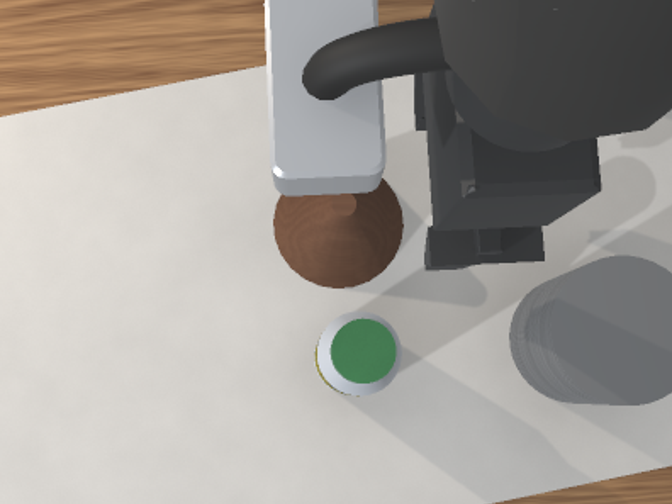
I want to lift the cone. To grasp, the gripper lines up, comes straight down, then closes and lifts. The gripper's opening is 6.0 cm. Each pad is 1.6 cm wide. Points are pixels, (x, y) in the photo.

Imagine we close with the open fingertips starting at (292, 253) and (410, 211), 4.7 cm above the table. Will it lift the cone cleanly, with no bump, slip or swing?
No.
